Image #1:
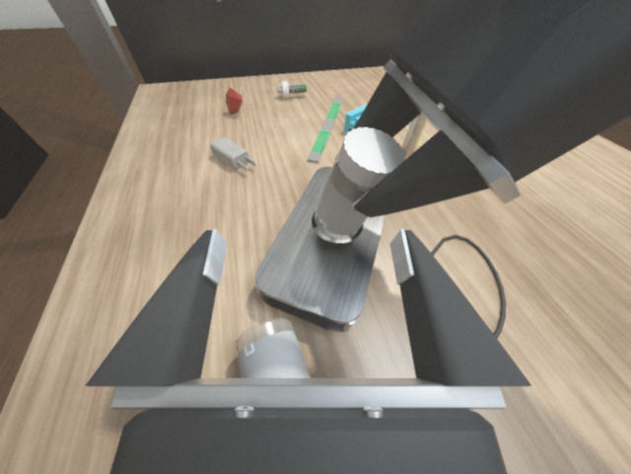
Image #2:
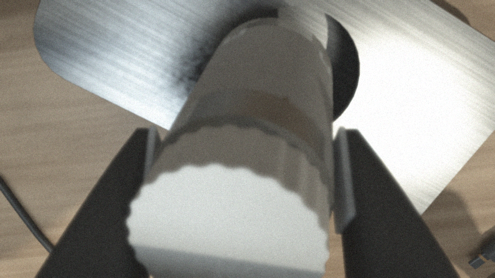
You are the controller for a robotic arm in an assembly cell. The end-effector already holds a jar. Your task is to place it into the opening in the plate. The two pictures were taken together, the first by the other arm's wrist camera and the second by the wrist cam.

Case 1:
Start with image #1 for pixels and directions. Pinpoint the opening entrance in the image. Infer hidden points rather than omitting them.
(337,221)
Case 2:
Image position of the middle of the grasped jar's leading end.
(336,220)
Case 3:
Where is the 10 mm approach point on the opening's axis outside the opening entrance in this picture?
(338,214)
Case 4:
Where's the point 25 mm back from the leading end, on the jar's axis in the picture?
(346,202)
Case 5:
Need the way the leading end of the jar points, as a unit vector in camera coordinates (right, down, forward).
[-0.18, 0.47, 0.86]
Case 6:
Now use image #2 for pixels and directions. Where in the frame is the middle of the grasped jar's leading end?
(271,74)
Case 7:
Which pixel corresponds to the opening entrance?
(292,76)
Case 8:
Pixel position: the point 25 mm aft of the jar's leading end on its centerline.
(261,112)
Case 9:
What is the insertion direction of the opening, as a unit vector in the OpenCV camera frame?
[0.00, -0.42, 0.91]
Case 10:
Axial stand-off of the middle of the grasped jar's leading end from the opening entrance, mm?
10.5 mm
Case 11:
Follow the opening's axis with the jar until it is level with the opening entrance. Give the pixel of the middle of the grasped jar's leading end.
(270,65)
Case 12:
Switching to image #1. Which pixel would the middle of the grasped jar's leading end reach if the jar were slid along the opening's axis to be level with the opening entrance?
(335,228)
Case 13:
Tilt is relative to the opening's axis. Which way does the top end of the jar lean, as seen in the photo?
Right
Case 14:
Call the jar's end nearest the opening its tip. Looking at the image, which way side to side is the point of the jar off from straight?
Left
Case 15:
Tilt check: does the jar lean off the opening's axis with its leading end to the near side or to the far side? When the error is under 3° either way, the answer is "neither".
far side
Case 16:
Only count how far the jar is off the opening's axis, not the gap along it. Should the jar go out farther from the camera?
Yes
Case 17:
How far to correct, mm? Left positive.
-0.7 mm
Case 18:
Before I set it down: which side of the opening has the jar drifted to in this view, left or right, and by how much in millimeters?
Left, 0.7 millimeters
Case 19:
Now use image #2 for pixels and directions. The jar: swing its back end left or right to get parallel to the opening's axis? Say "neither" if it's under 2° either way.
right
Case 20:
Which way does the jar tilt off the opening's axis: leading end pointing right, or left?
right
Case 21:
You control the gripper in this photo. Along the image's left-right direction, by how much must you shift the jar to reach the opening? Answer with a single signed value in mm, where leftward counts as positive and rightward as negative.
-6.3 mm
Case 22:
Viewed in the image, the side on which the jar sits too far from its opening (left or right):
Left
